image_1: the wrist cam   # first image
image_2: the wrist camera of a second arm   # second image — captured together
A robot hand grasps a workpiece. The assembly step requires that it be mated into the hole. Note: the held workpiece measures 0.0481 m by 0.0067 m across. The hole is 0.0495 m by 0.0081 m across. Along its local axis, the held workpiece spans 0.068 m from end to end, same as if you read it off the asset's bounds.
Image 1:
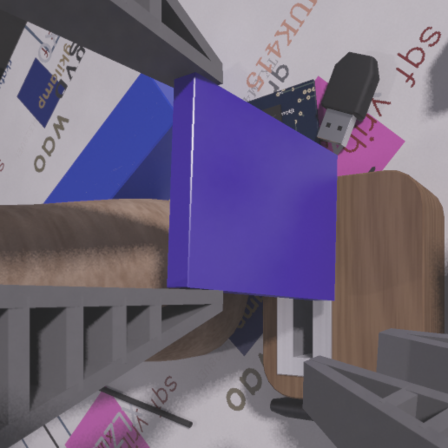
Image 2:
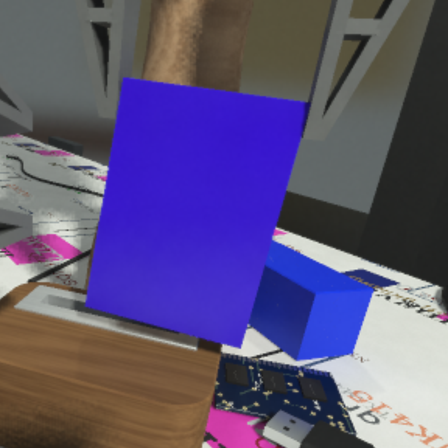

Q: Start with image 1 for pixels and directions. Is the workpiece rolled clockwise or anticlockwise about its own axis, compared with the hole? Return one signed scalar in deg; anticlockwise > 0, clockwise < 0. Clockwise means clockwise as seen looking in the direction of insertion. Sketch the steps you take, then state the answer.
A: Across its leading end, its midline runs from [325, 300] to [328, 157]
Matched to the hole, that would run from [325, 300] to [328, 157]
So it's rolled about 0°
Final answer: 0
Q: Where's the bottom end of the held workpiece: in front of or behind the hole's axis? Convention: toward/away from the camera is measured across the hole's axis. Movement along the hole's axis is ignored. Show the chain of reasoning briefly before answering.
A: Image 1: leading end at [327, 228], hole at [302, 288]
Image 2: leading end at [161, 323], hole at [109, 312]
Let g be the gap along the axis, d the offset away from image 1's camera, and s the offset downward in image 1
s ≈ -21.5 mm
In image 1 it looks -7.4 mm out along the axis: 0.45 g + 0.89 d + 0.12 s = -7.4
In image 2 it looks -1.4 mm out along the axis: 0.9 g + 0.4 d + 0.18 s = -1.4
Solving: g = 6.6 mm, d = -8.8 mm
Final answer: In front
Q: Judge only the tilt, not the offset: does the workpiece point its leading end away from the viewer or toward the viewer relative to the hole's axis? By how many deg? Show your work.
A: If it were straight, the workpiece would be seen about 25° from end-on
It's seen about 31° from end-on
Its tail end leans 31 - 25 = 6° away from the viewer, so its leading end points toward the viewer
Final answer: 6 degrees toward
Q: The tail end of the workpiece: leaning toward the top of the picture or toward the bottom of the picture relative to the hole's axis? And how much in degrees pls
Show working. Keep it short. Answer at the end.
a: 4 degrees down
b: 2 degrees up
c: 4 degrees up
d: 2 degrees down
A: Leading end at [327, 228]
50 mm back along its center line: [231, 197]
If it were straight, that would be at [245, 205]
The difference has a component of 6.6 px toward the top of the picture
At about 4.04 px/mm, that's 6.6 / 4.04 = 1.6 mm
Its tail end leans asin(1.6 / 50) = 2° that way, so its leading end points toward the bottom of the picture
Final answer: b
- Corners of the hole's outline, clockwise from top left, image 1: [292, 219], [313, 217], [313, 358], [292, 357]
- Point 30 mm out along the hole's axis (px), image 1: [258, 286]
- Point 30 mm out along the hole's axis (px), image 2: [118, 230]
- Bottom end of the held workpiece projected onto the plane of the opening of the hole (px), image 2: [158, 342]
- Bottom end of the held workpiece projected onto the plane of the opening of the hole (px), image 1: [335, 230]
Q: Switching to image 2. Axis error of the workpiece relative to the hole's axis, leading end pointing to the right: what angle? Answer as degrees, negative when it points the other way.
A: -4
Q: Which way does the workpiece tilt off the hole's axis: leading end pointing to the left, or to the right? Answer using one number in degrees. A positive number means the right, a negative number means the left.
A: -4
